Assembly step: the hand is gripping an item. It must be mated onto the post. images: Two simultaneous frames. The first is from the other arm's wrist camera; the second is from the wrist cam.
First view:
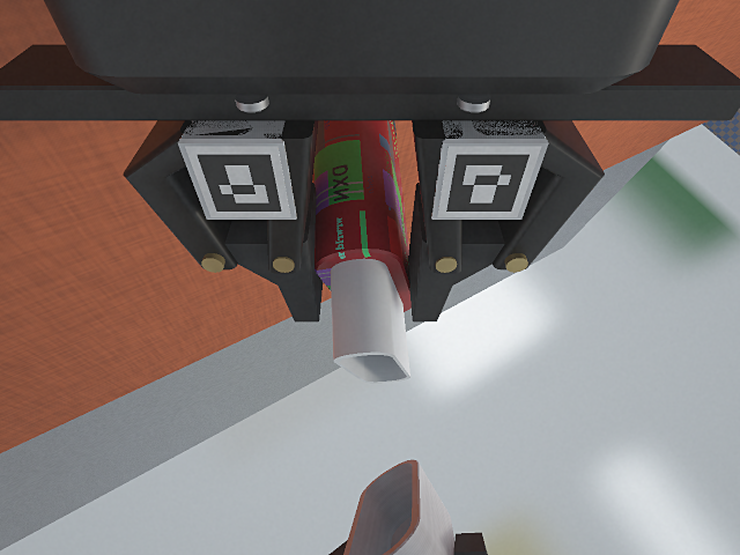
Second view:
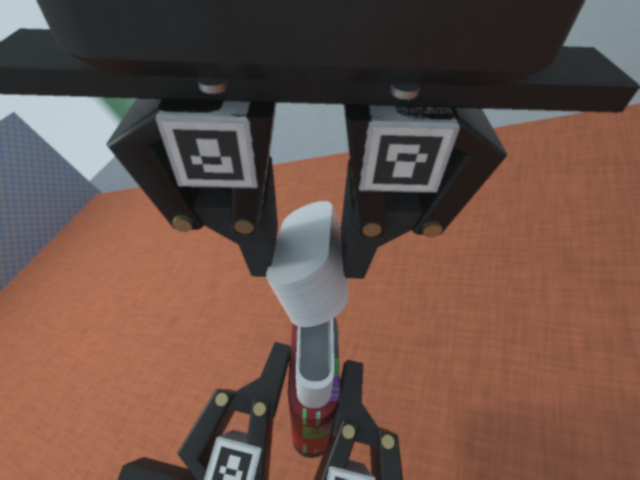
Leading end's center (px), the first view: (384, 504)
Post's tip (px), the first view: (376, 370)
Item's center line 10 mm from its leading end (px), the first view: (407, 543)
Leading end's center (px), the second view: (321, 275)
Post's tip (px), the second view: (315, 333)
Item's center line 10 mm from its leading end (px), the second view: (310, 252)
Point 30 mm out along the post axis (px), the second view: (317, 290)
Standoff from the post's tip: 31 mm
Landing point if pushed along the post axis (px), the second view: (319, 320)
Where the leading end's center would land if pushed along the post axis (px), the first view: (375, 374)

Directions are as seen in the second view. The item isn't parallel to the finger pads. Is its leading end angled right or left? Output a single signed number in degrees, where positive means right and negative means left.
24.1

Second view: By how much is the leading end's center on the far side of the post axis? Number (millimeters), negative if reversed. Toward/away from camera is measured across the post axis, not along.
6

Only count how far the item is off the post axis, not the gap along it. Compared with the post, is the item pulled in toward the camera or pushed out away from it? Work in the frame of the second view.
Pushed out

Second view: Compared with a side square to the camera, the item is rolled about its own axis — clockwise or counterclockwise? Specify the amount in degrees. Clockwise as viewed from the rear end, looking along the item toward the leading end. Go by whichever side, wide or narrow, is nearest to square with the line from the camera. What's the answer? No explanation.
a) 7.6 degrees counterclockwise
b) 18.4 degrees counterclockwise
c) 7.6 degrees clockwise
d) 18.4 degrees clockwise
d

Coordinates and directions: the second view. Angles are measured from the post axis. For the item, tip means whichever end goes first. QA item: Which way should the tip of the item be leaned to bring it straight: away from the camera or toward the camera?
The tip should be leaned 18.8° away from the camera.

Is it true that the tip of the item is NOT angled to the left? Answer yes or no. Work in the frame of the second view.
yes

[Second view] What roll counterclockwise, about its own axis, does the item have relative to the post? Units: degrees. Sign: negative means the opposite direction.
0.0

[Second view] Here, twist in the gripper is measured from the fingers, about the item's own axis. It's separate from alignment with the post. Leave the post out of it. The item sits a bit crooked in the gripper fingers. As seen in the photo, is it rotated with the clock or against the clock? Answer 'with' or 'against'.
with

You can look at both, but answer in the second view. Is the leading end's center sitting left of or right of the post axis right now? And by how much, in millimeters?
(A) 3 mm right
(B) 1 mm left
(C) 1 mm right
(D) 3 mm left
C

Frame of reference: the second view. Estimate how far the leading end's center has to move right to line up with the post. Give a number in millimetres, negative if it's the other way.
-1
